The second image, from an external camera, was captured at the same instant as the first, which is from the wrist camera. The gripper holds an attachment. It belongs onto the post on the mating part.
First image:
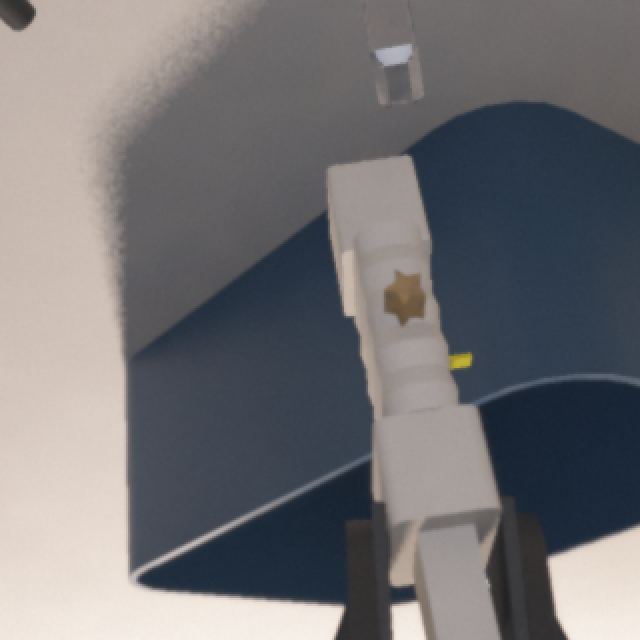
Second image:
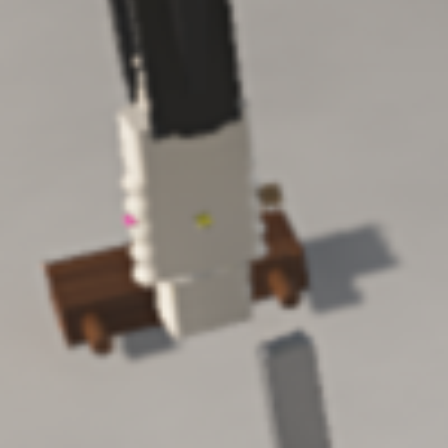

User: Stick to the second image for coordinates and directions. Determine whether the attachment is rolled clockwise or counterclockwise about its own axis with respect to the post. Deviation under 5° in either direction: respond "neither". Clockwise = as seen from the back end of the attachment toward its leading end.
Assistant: Clockwise
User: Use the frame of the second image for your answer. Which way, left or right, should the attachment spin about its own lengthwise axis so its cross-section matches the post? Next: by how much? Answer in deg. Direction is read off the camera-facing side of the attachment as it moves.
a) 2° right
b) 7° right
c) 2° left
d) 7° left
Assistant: b
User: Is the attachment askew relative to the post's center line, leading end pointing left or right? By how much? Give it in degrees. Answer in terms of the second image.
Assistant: Left, 3°
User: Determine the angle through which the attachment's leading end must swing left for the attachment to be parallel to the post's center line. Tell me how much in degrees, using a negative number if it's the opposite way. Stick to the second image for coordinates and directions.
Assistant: -3
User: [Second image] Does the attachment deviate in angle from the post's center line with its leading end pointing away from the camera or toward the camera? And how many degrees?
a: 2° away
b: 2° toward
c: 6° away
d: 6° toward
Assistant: a
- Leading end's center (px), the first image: (369, 196)
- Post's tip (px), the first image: (399, 84)
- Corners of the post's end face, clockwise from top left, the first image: (378, 64), (412, 58), (418, 103), (387, 109)
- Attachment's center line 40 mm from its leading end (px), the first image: (435, 518)
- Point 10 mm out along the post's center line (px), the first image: (411, 158)
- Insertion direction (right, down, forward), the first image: [-0.09, -0.88, 0.47]
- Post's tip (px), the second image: (283, 339)
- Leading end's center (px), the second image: (207, 317)
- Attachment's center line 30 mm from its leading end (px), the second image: (191, 173)
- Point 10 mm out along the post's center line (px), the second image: (275, 291)
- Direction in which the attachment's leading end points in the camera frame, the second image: [-0.03, 0.89, 0.46]
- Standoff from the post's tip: 0.65 cm
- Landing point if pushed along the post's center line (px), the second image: (212, 348)
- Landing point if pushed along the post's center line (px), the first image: (362, 150)
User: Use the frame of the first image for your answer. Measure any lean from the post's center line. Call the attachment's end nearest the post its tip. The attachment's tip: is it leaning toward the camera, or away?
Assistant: away
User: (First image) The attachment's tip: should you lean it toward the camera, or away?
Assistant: toward
